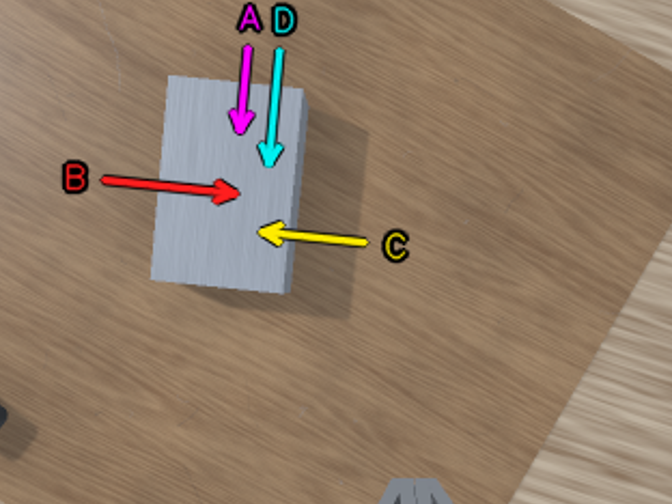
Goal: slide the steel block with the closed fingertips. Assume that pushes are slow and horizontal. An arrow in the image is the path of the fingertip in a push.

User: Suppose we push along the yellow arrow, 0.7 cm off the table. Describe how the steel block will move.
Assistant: It slides, and turns clockwise by about 25° (seen from above).
